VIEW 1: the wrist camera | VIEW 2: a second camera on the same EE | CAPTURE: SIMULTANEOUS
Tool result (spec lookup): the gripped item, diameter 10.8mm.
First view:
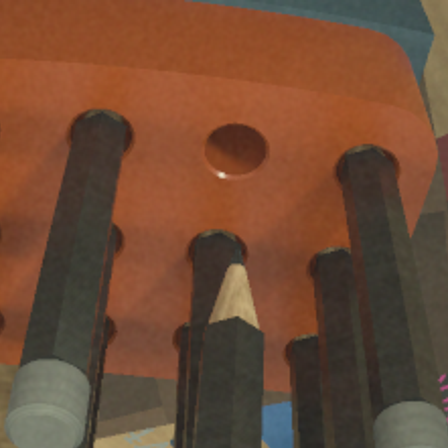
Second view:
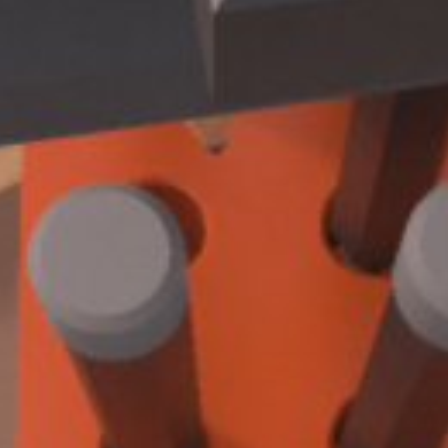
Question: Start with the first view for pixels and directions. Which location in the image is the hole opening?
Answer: [235, 152]

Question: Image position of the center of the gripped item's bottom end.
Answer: [237, 250]

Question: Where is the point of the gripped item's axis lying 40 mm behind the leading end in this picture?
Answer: [228, 409]

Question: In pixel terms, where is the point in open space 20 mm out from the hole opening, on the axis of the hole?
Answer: [235, 211]

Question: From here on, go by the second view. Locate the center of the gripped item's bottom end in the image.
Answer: [215, 150]

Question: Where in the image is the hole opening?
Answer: [155, 229]

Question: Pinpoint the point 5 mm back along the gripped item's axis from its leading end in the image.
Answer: [213, 134]

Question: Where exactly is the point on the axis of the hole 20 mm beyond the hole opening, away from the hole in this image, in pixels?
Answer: [146, 171]

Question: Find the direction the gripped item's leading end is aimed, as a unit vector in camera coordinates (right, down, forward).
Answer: [0.05, 0.26, 0.96]

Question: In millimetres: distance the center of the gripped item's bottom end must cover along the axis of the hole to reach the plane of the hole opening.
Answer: 21.9 mm

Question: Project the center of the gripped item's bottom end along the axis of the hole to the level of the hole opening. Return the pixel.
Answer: [218, 215]

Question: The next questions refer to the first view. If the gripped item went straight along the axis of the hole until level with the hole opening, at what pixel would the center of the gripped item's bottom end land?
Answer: [237, 183]

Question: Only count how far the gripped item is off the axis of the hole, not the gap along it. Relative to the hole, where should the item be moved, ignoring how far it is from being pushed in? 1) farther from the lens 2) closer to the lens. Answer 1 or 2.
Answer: 2

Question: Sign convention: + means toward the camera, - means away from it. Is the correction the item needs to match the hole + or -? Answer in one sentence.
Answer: The correction is +.

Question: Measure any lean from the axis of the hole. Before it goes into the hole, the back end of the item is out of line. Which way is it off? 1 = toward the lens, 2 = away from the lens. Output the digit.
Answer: 1

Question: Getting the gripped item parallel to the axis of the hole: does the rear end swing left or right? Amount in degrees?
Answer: right, 2°
